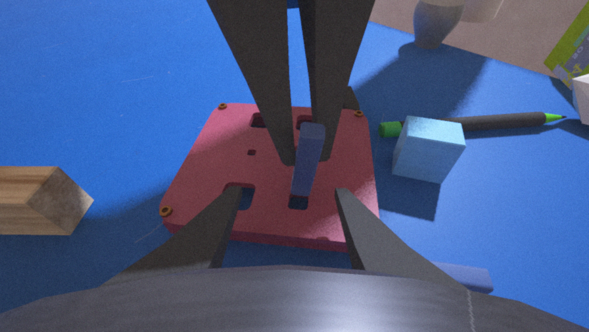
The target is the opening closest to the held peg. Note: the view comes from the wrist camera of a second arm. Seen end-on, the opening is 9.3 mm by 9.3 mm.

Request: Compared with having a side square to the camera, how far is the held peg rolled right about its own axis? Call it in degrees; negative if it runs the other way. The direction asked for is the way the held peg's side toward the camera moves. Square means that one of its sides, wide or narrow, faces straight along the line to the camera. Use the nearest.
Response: 7
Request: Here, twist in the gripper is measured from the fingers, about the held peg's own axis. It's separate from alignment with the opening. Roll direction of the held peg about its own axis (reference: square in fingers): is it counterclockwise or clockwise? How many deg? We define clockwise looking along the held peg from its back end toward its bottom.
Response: clockwise, 20°
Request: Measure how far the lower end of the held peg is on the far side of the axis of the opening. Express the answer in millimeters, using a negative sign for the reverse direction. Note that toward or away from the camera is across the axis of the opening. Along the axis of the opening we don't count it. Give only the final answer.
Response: 3
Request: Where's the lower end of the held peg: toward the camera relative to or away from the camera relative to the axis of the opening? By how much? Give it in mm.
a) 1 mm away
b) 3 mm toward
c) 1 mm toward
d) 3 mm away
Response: d
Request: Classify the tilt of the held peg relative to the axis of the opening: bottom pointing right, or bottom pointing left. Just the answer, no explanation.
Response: left
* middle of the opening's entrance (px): (298, 201)
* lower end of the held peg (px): (300, 187)
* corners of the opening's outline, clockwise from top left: (289, 192), (309, 193), (307, 210), (287, 208)
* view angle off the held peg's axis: 38°
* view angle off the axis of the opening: 34°
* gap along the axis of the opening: 6 mm
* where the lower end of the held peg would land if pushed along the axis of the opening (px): (300, 195)
